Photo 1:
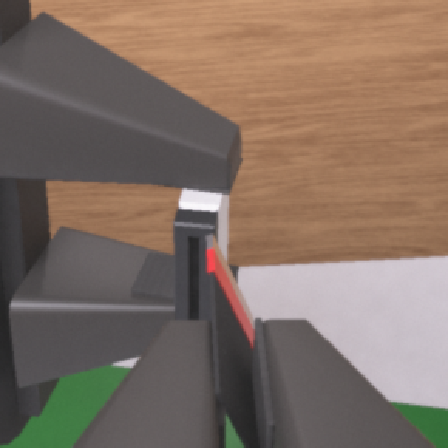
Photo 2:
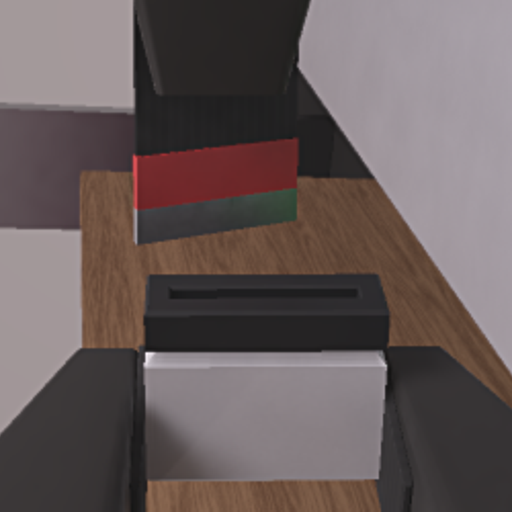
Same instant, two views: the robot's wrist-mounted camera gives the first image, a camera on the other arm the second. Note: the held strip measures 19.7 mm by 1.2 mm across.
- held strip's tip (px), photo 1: (230,276)
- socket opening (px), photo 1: (193,283)
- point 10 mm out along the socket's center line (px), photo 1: (184,320)
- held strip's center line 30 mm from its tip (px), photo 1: (241,409)
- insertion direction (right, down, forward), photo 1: [0.14, -0.41, 0.90]
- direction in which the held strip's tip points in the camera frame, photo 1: [-0.03, -0.42, 0.91]
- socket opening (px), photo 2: (265,291)
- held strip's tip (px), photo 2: (217,230)
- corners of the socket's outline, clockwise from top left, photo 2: (171,287), (357,286), (359,296), (171,297)
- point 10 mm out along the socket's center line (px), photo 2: (267,210)
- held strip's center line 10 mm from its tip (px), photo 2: (217,146)
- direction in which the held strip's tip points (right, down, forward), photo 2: [0.00, 0.98, 0.17]
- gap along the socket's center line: 3.4 mm
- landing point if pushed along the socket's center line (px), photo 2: (217,256)
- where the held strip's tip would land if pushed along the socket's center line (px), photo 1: (232,265)
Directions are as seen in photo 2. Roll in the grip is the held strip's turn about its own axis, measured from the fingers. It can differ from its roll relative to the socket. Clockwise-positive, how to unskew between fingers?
+22°
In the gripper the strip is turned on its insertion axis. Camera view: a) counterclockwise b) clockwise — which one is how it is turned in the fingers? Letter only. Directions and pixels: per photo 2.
a
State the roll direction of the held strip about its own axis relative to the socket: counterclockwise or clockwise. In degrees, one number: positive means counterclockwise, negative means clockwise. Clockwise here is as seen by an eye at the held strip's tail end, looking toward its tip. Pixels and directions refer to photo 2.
22
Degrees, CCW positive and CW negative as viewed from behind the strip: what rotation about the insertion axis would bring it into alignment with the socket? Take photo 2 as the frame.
-22°
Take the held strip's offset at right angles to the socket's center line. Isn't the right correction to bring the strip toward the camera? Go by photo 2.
Yes
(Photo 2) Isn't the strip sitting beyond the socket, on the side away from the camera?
Yes
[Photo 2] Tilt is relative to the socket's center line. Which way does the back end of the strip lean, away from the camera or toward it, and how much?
Away from the camera, 10 degrees.
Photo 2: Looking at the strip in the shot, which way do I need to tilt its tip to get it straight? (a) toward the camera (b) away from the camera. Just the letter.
b
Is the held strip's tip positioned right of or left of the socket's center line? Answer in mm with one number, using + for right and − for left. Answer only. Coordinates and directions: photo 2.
-5.4
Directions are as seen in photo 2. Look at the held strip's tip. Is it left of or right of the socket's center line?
left
